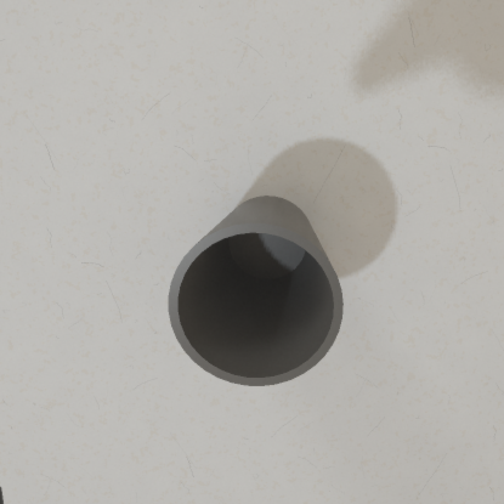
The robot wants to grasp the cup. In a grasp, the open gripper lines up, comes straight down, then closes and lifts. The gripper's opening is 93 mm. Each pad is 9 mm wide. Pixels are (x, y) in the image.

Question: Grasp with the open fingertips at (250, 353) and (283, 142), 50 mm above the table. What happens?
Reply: It's held firmly, and lifts cleanly.
